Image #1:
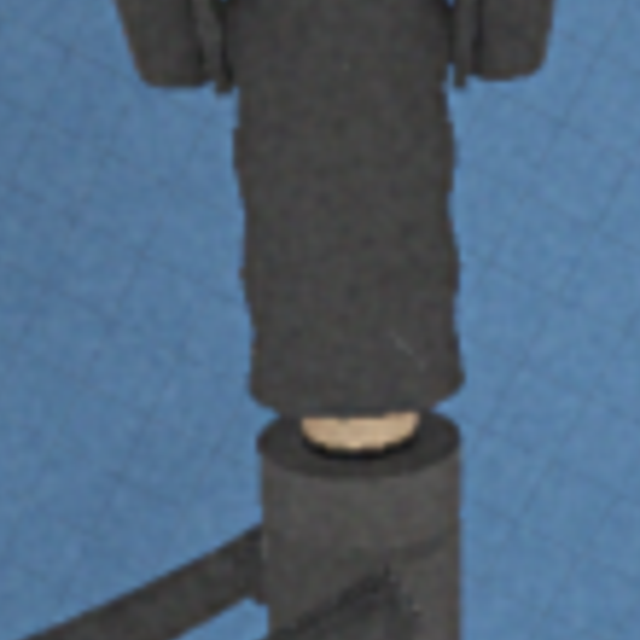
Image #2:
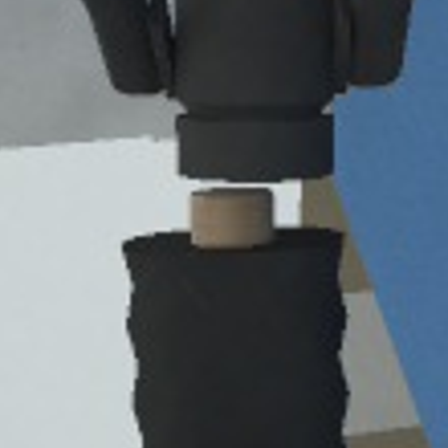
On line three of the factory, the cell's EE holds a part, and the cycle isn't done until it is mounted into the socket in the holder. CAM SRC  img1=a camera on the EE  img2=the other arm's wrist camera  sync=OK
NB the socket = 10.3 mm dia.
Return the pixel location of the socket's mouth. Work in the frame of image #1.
(359, 436)
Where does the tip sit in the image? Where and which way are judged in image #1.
(360, 426)
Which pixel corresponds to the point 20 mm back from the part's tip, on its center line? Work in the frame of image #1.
(348, 201)
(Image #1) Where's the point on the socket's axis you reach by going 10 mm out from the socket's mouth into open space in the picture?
(355, 331)
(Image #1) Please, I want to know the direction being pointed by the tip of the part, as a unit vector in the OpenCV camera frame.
[0.05, 0.98, 0.22]
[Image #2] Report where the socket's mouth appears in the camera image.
(254, 172)
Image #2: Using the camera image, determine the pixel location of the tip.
(231, 191)
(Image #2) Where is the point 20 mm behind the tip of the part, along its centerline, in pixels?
(238, 357)
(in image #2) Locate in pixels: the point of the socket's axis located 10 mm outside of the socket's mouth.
(255, 256)
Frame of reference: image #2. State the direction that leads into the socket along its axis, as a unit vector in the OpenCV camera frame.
[0.00, -0.99, -0.12]
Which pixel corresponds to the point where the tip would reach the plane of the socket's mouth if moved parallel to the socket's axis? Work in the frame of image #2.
(231, 172)
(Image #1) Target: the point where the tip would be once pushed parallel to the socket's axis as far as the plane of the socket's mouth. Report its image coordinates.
(360, 449)
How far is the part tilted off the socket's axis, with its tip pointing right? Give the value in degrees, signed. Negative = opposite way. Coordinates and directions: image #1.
1
